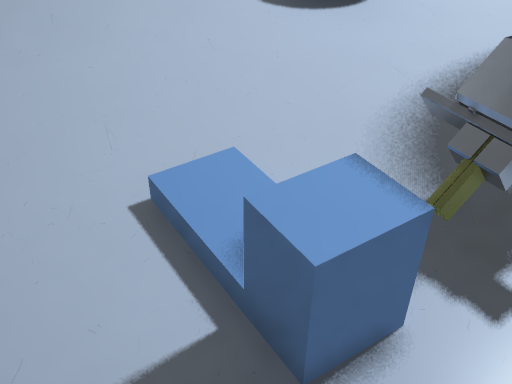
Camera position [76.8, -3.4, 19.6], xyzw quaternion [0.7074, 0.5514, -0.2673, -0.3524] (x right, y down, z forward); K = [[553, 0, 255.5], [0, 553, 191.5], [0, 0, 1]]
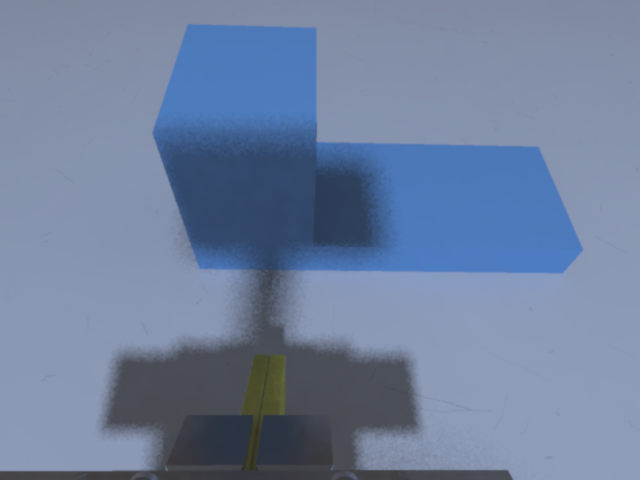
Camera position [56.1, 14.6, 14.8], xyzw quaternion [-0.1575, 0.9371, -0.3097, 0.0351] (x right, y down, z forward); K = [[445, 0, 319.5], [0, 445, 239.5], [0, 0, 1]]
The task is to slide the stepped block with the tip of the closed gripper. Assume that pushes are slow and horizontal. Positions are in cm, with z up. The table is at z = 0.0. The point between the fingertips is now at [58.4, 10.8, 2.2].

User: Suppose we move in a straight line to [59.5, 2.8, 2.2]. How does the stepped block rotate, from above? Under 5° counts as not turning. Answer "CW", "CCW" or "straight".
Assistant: straight

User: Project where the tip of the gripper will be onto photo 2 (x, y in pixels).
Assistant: [322, 177]

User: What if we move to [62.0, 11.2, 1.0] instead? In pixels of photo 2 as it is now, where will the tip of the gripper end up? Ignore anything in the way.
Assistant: [163, 364]

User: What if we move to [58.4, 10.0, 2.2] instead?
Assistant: [281, 349]

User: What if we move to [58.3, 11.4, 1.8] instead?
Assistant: [266, 402]

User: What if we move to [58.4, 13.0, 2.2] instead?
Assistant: [238, 454]

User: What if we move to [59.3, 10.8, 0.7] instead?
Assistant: [246, 384]
